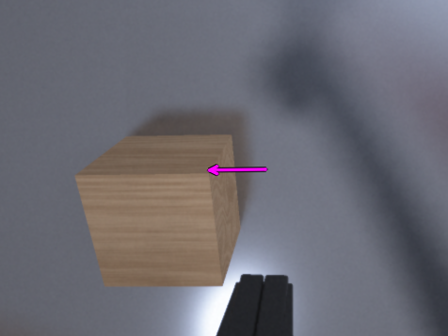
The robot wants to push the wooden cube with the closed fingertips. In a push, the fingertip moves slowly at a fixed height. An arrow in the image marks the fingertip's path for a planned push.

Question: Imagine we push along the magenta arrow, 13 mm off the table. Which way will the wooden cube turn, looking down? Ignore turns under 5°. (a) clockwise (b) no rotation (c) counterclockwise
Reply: c
